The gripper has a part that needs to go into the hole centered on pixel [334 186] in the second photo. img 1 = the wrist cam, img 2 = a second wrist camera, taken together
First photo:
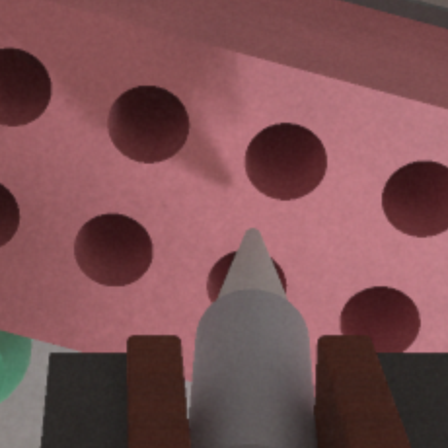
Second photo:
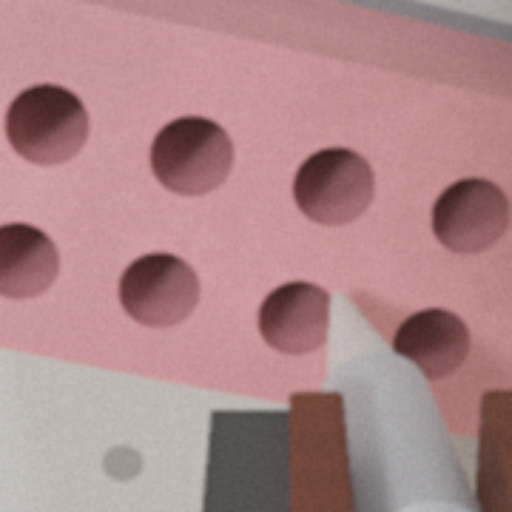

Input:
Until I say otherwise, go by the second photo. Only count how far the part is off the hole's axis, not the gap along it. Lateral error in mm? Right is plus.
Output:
-5.0 mm
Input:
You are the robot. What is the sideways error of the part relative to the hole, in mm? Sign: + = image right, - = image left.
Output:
-5.0 mm
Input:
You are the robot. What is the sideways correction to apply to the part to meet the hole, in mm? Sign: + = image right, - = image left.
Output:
+5.0 mm
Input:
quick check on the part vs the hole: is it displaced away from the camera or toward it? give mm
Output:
away from the camera, 12.4 mm
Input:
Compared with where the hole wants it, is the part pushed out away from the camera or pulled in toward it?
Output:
Pushed out
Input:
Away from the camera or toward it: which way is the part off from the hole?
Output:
away
